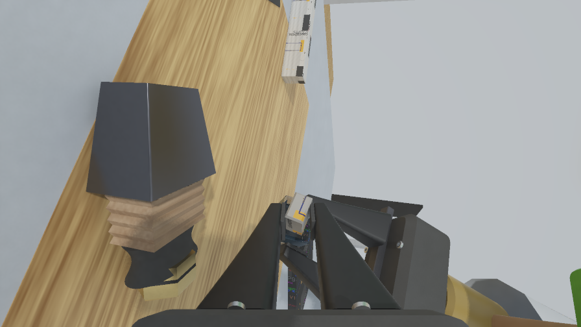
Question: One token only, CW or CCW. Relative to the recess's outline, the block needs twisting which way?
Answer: CCW
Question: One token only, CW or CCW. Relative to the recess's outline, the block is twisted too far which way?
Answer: CW
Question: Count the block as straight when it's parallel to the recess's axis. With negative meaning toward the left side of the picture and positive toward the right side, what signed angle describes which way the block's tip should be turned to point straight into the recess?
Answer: -19°
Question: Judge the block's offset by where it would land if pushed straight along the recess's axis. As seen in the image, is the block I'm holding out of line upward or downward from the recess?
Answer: downward
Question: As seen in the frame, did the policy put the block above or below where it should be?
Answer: Below
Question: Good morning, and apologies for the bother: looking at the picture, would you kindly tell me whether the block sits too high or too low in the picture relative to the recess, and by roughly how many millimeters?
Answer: Too low, by 2.2 mm
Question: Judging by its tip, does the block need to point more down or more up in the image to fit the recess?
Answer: up
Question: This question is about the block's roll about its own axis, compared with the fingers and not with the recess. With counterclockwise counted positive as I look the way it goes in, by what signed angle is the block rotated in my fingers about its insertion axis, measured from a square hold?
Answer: -23°
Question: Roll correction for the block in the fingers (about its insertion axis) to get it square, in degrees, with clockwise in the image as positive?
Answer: -23°
